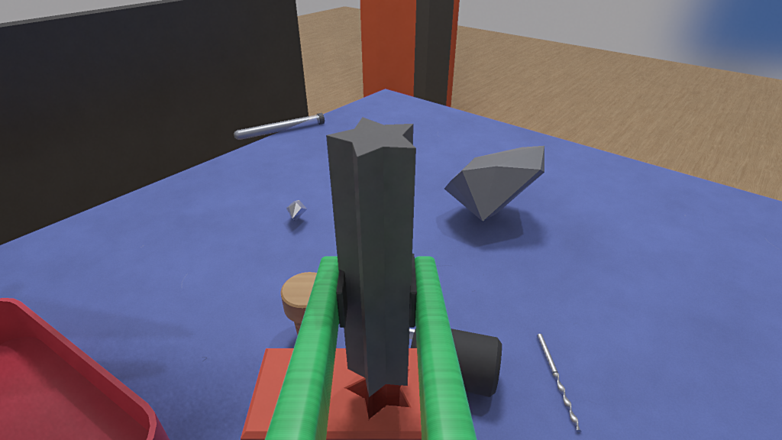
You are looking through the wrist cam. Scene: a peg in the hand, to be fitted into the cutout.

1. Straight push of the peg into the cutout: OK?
Yes. It's lined up and straight, so push it straight in.
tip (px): (380, 368)
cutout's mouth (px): (380, 387)
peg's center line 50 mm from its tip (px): (378, 270)
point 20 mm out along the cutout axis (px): (380, 355)
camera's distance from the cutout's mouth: 18.9 cm
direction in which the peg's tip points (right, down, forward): [0.00, 0.81, 0.58]

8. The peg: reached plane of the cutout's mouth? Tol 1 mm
no
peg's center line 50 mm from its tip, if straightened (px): (378, 271)
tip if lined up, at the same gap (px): (380, 369)
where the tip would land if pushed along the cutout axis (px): (380, 387)
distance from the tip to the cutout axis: 0.2 mm
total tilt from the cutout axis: 0°
